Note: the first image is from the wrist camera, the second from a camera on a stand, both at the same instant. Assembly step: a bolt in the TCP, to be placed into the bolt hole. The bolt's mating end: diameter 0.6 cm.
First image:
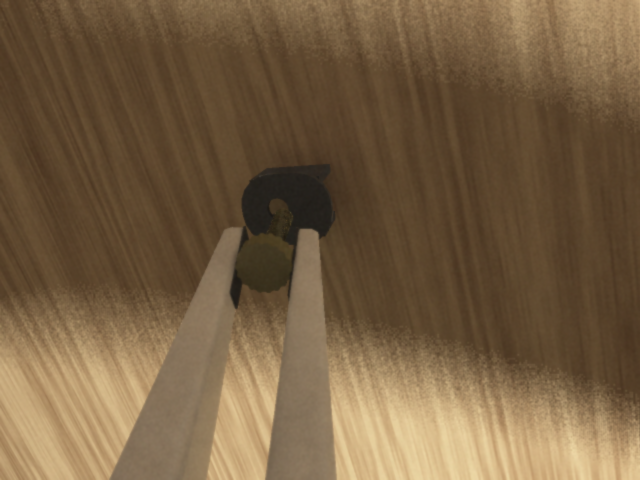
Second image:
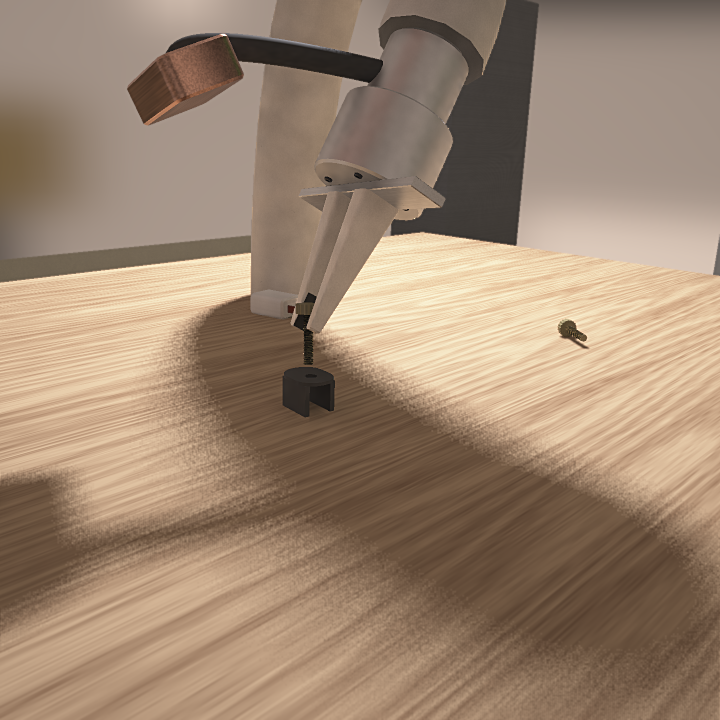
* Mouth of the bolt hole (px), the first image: (277, 209)
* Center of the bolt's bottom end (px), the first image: (283, 216)
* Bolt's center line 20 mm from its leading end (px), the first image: (273, 243)
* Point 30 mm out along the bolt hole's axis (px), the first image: (245, 242)
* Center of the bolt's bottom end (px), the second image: (308, 364)
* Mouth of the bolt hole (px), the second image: (310, 376)
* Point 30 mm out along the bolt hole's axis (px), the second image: (311, 325)
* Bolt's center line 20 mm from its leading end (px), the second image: (308, 330)
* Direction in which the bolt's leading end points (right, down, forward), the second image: [-0.01, 0.99, 0.15]
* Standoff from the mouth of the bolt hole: 6 mm
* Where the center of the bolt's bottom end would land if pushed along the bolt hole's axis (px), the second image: (308, 374)
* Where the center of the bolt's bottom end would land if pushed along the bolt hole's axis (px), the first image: (288, 211)

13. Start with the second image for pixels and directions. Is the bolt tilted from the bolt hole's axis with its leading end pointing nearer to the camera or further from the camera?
Nearer

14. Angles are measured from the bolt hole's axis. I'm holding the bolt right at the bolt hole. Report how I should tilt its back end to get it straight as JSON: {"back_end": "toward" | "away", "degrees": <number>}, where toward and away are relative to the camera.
{"back_end": "toward", "degrees": 8}

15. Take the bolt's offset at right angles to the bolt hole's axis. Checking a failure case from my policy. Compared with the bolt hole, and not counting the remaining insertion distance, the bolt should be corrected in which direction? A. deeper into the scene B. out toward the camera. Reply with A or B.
B

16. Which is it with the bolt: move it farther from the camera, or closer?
Move it closer to the camera, 4 mm.

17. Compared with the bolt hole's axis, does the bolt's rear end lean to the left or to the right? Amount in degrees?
1° left

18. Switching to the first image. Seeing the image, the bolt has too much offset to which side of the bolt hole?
The right
